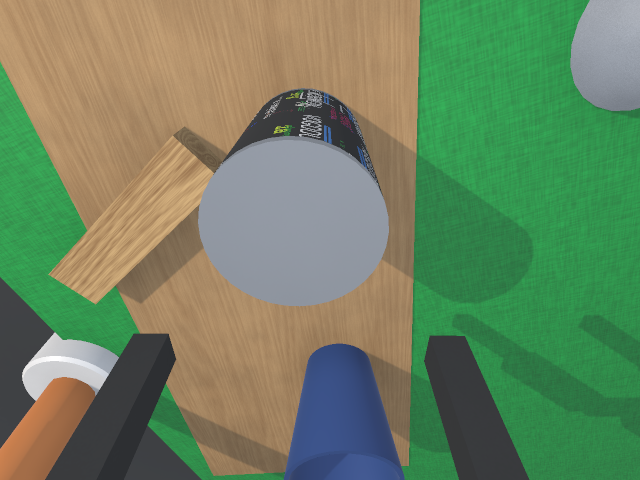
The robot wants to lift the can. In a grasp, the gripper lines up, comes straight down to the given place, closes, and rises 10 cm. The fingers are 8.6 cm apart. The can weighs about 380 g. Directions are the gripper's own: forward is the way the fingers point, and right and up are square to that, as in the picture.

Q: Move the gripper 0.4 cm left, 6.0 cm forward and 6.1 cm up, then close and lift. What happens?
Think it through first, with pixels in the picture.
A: Open fingertips: (186, 118) and (403, 119)
Their height above the table: 8.5 cm
Way in: clear.
The fingers overlap it by 2.5 cm from their tips.
They meet a corner or a slope.
That's too steep for friction to hold.
Answer: It slips out as the fingers close.
